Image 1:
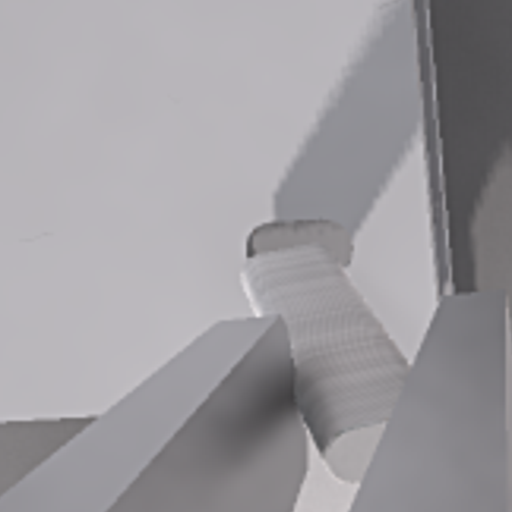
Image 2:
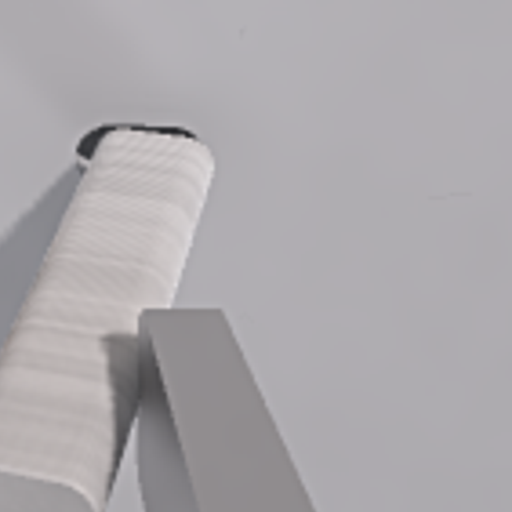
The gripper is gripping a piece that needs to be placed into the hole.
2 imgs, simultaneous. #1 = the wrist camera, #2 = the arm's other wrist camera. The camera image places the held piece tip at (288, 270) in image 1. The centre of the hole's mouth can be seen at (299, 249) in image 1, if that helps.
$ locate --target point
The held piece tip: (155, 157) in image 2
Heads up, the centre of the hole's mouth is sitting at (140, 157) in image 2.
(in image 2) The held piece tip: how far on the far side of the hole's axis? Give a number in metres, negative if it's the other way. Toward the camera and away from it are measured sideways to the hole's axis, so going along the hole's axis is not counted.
-0.0015
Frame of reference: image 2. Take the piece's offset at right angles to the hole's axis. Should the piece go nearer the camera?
No
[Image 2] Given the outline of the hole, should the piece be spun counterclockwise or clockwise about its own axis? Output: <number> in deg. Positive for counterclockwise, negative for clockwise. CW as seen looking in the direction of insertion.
-3
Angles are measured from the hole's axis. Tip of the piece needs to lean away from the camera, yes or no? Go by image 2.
No
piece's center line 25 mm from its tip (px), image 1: (325, 334)
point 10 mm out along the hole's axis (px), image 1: (284, 267)
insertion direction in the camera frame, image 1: [0.00, -0.27, 0.96]
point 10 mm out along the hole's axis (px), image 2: (155, 212)
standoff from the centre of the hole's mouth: 0.0031 m
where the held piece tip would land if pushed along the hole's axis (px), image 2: (150, 141)
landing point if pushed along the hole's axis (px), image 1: (293, 264)
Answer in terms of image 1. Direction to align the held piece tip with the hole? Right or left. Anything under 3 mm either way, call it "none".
none
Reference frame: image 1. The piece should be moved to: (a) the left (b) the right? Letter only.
b
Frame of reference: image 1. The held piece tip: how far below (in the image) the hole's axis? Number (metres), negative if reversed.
0.0019
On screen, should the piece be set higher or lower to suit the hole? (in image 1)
higher
